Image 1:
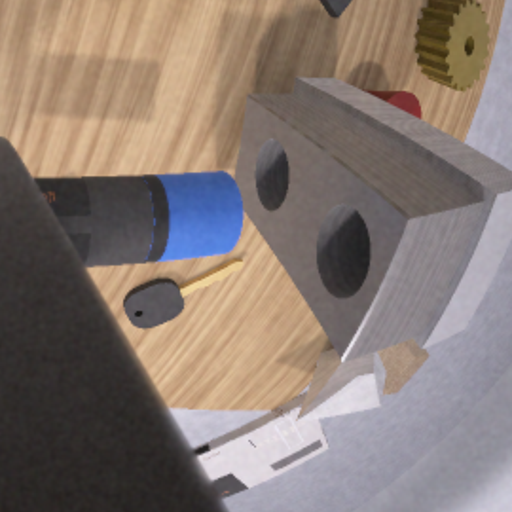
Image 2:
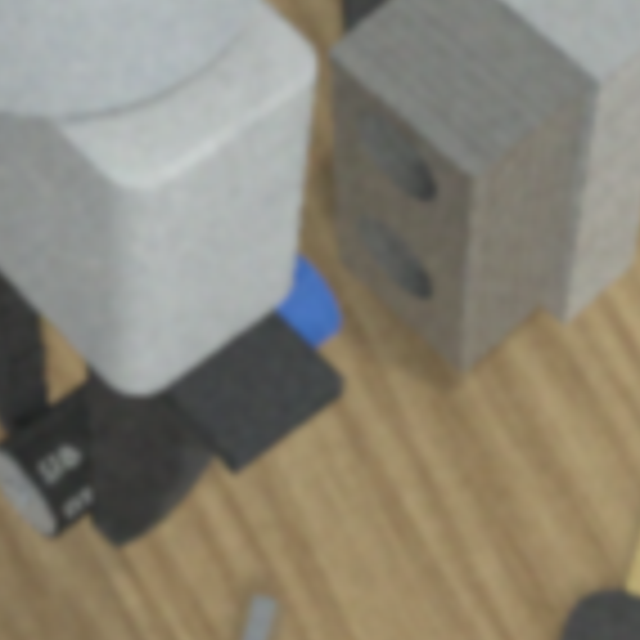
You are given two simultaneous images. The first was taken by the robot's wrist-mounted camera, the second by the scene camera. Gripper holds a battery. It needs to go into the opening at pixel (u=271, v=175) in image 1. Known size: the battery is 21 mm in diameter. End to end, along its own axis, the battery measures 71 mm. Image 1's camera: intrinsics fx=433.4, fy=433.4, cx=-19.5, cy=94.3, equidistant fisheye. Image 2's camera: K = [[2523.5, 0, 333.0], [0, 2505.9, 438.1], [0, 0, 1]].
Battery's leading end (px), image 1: (222, 212)
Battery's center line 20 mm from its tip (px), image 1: (150, 218)
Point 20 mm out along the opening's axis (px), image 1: (213, 177)
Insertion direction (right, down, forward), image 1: [0.99, 0.00, -0.15]
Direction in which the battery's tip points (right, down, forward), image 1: [1.00, 0.00, -0.02]
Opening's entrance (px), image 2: (395, 257)
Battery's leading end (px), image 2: (305, 289)
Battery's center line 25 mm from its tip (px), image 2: (207, 360)
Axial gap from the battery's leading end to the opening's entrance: 24 mm
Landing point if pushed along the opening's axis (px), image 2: (395, 212)
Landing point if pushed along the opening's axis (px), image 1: (300, 206)
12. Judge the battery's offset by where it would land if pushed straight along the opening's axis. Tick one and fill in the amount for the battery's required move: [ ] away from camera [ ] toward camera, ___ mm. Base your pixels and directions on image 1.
Away from camera, 17 mm
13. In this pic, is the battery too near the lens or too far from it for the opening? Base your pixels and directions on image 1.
Too near
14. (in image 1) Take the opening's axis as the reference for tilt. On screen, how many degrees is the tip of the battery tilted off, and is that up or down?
2°, up
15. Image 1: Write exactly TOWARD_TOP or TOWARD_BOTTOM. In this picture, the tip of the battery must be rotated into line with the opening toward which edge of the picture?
TOWARD_BOTTOM
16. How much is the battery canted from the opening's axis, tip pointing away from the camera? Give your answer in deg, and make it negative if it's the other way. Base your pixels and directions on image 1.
7
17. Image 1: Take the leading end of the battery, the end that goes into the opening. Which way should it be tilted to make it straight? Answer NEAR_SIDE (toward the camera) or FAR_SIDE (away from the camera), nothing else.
NEAR_SIDE
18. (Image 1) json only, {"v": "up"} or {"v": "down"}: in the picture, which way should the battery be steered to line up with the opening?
{"v": "up"}
